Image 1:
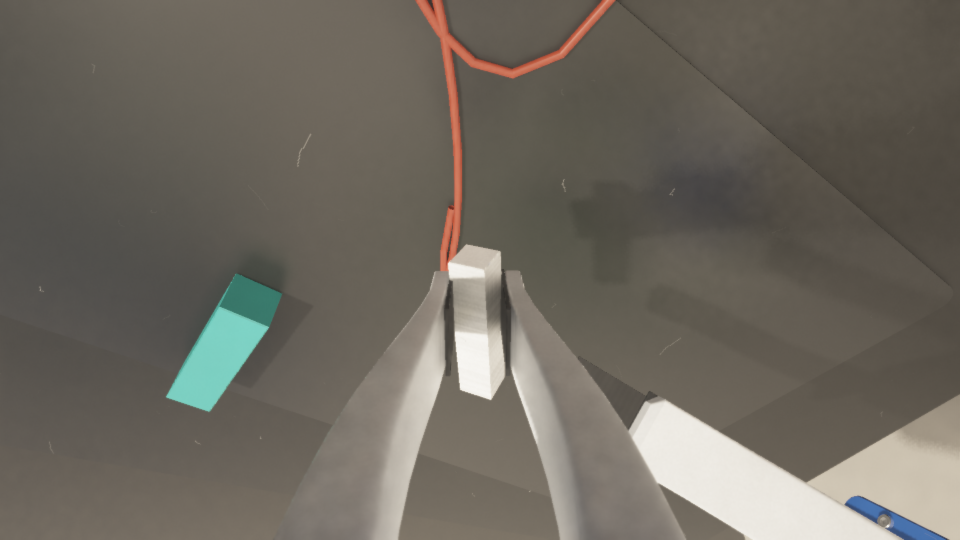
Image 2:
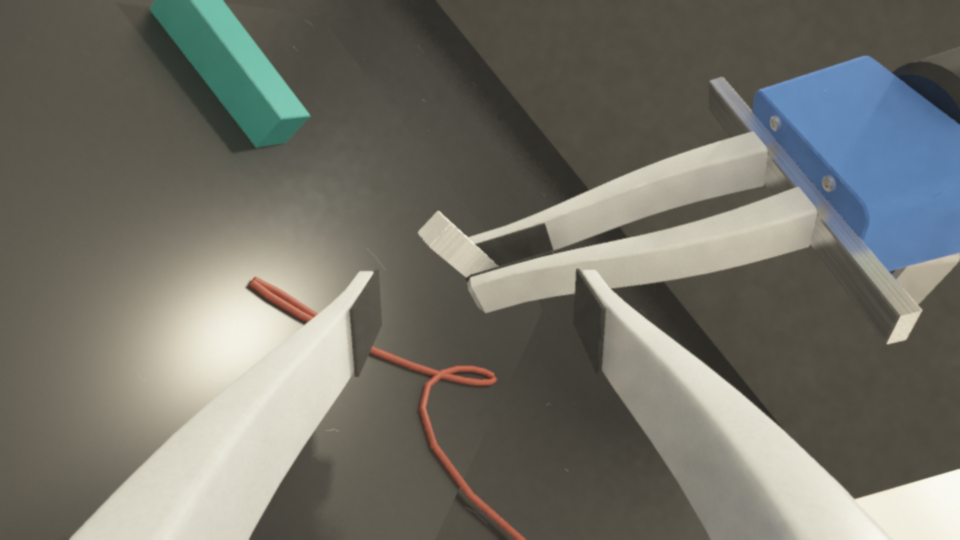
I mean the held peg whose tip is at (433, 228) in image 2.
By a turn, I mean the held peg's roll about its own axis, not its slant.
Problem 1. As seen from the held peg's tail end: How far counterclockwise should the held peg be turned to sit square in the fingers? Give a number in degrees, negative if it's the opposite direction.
26
